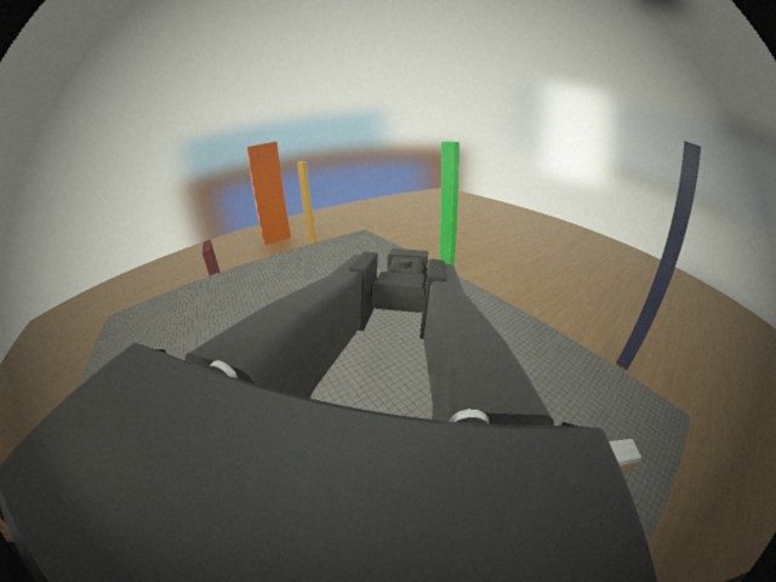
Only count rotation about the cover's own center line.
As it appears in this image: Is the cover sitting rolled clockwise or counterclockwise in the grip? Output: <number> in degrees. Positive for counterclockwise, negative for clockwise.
2

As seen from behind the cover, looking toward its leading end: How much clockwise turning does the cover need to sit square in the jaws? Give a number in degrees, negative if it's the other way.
2

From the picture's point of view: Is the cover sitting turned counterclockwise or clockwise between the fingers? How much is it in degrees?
2° counterclockwise
